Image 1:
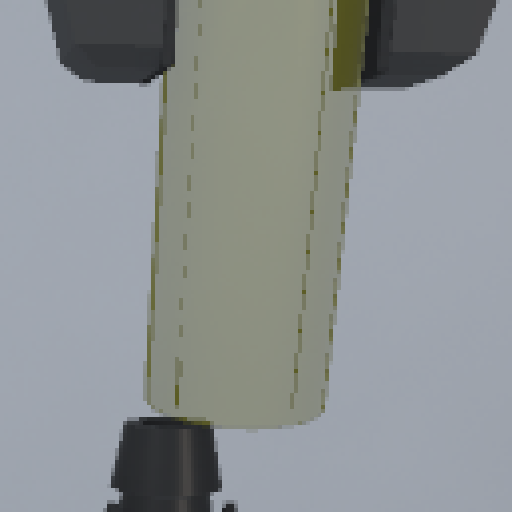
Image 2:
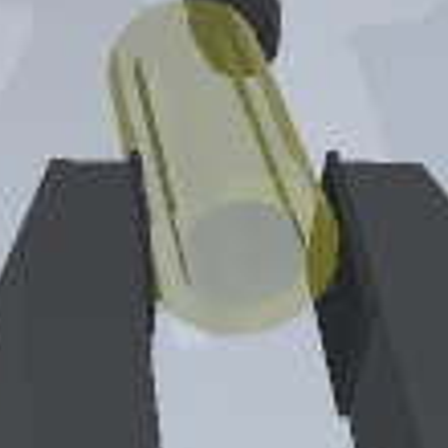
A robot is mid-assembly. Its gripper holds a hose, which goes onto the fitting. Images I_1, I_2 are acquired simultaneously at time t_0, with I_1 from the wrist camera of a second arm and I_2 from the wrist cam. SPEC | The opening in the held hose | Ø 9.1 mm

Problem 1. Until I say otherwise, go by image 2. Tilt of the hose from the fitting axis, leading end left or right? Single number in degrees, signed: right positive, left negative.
-3

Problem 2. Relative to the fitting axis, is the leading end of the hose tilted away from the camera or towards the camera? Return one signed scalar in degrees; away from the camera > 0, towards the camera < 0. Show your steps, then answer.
If it were straight, the hose would be seen about 35° from end-on
It's seen about 26° from end-on
Its rear end leans 35 - 26 = 9° towards the camera, so its leading end points away from the camera
Answer: 9

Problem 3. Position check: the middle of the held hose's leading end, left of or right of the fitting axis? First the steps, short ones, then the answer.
Leading end at (184, 68), fitting at (242, 46)
Gap along the axis ≈ 1.3 mm
Pushed straight on, it lands at (182, 60)
Its miss has a component of 61.2 px left
Scale that way ≈ 11.21 px/mm
Offset = 61.2 / 11.21 = 5.5 mm
Answer: Left
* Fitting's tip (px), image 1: (168, 422)
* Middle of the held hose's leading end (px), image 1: (233, 403)
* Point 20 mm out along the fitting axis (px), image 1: (178, 151)
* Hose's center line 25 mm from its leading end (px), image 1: (261, 63)
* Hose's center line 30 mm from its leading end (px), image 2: (237, 239)
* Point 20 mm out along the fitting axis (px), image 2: (278, 185)
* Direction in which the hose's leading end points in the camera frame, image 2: [-0.04, -0.53, 0.84]
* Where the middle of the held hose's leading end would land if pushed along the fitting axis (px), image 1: (232, 419)

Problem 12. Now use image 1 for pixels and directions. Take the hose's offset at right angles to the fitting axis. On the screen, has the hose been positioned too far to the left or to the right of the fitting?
It has been positioned too far to the right.

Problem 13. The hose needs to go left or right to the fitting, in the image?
Left
